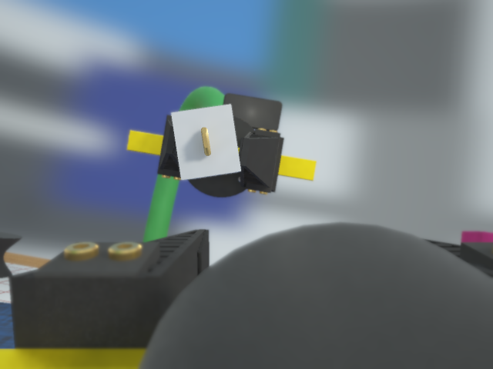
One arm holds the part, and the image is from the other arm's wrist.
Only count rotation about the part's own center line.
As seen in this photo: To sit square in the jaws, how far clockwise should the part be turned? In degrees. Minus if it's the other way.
18
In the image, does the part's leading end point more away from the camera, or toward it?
Toward
